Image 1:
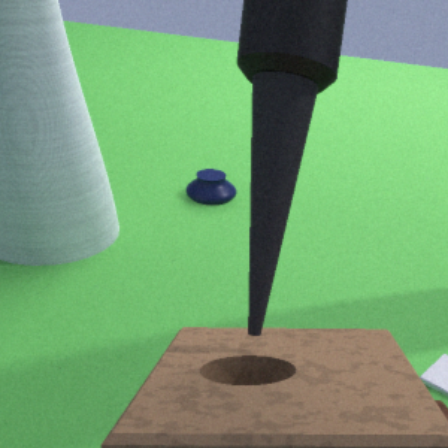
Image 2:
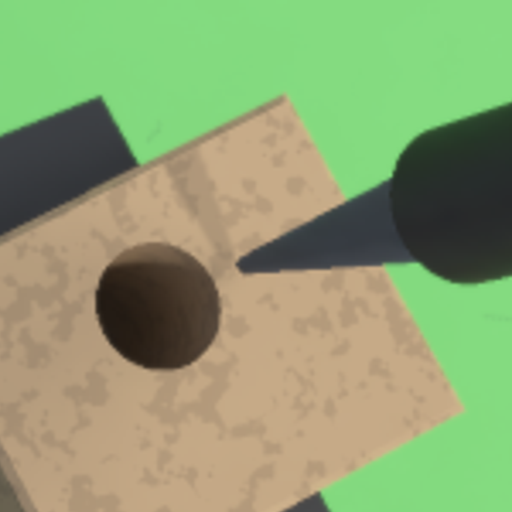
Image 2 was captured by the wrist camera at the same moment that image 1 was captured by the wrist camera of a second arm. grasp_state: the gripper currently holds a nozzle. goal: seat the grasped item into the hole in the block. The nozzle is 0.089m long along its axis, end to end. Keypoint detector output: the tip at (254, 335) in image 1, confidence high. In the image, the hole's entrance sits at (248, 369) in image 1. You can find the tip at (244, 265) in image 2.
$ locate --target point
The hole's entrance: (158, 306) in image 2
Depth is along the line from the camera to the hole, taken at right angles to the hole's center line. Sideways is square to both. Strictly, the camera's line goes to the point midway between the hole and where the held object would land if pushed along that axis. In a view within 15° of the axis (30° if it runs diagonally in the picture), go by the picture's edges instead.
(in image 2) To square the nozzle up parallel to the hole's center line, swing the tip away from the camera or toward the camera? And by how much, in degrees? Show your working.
If it were straight, the nozzle would be seen about 22° from end-on
It's seen about 31° from end-on
Its rear end leans 31 - 22 = 9° away from the camera, so its tip points toward the camera
Final answer: away, 9°
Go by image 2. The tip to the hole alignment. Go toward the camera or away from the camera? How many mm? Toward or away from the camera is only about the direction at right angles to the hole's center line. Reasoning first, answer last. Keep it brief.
Image 2: tip at (244, 265), hole at (158, 306)
Image 1: tip at (254, 335), hole at (248, 369)
Let g be the gap along the axis, d the offset away from image 2's camera, and s the offset downward in image 2
s ≈ 0.5 mm
In image 2 it looks 5.9 mm out along the axis: 0.34 g + 0.94 d = 5.9
In image 1 it looks 3.1 mm out along the axis: 0.95 g + 0.31 d - 0.01 s = 3.1
Solving: g = 1.4 mm, d = 5.8 mm
Final answer: toward, 5.8 mm
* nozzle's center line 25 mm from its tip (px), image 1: (289, 50)
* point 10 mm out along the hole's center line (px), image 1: (246, 249)
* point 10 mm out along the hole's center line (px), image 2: (208, 276)
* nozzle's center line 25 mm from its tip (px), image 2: (478, 199)
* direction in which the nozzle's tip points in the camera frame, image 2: [-0.33, 0.23, 0.91]
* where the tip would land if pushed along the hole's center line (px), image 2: (237, 269)
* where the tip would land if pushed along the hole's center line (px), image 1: (254, 350)
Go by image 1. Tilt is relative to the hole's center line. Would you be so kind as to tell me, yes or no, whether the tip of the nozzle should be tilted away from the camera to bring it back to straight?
Yes
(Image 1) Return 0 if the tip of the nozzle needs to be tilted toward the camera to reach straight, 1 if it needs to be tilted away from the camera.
1
